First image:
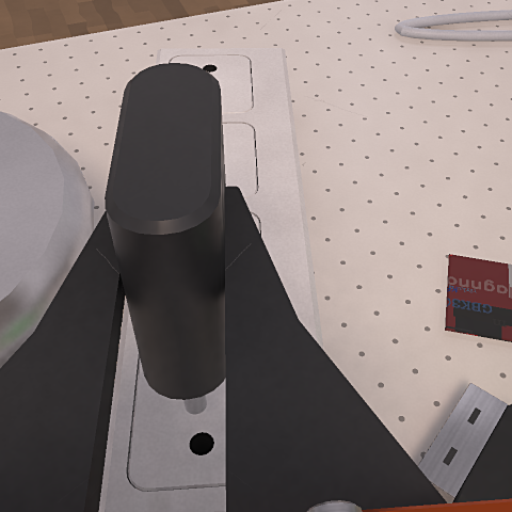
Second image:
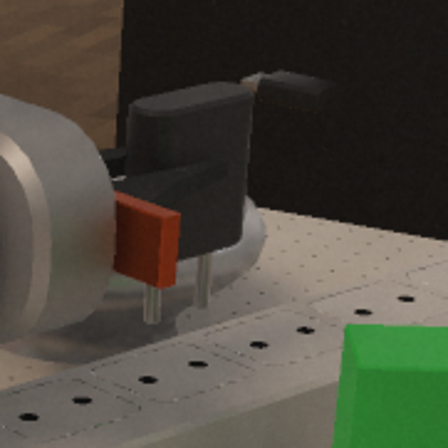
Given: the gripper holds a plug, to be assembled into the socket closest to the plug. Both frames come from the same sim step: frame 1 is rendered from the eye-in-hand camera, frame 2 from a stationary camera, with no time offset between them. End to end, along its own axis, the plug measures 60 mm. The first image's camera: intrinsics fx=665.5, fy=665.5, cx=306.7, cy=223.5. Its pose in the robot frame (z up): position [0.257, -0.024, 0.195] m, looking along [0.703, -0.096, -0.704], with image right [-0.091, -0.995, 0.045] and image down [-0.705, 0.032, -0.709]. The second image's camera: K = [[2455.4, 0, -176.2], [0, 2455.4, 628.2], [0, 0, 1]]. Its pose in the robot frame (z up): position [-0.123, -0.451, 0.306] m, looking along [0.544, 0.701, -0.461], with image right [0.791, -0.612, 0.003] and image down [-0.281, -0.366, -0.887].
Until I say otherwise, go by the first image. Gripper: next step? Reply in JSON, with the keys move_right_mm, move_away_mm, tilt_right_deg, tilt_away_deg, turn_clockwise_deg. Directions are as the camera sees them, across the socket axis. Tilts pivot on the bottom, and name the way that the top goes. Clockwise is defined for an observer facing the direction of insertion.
{"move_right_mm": 0.1, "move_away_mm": 0.5, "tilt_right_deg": 0, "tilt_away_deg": 0, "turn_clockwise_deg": 0}
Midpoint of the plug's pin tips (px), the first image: [197, 364]
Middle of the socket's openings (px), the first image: [202, 404]
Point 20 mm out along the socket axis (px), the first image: [196, 353]
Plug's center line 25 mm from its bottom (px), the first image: [187, 286]
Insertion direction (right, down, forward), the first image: [-0.04, 0.71, 0.70]
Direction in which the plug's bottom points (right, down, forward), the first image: [-0.05, 0.71, 0.70]
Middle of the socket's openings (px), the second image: [173, 372]
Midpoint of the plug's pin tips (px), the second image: [176, 314]
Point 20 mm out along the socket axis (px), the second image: [178, 302]
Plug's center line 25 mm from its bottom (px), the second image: [182, 225]
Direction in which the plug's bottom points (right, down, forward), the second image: [0.00, 0.89, 0.46]
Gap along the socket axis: 17 mm
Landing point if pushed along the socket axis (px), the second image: [172, 372]
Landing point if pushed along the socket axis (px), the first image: [202, 405]
